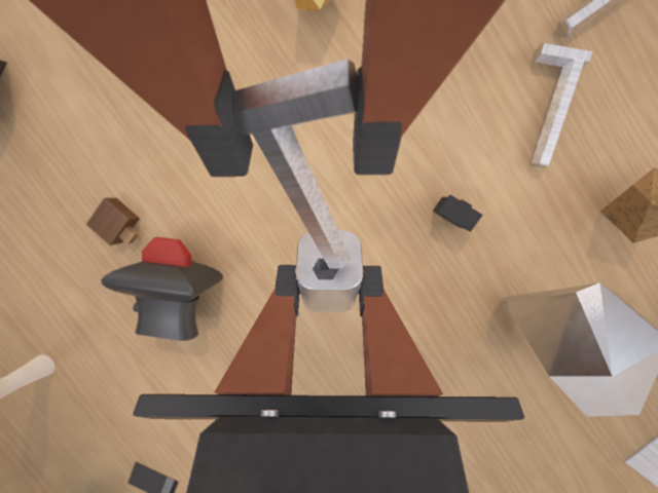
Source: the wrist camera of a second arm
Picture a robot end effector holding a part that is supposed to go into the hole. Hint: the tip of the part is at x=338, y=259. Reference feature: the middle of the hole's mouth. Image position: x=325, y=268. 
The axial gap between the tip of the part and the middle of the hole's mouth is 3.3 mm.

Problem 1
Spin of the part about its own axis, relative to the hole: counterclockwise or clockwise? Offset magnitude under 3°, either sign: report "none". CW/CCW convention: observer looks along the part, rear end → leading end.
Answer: clockwise

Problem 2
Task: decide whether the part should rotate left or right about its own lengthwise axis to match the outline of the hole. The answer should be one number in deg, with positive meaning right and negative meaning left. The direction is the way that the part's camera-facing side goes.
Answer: +9

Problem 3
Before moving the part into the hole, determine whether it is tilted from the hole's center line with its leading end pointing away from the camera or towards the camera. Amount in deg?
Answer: towards, 8°

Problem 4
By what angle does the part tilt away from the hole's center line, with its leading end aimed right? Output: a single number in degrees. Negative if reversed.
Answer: +18

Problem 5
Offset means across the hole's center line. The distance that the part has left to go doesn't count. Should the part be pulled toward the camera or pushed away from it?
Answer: pulled

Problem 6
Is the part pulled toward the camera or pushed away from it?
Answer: pushed
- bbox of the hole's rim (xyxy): [313, 257, 338, 279]
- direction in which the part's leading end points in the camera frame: [0.30, 0.58, 0.75]
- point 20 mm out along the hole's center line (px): x=325, y=240
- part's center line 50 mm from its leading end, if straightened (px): x=346, y=149
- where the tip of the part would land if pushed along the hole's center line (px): x=338, y=263
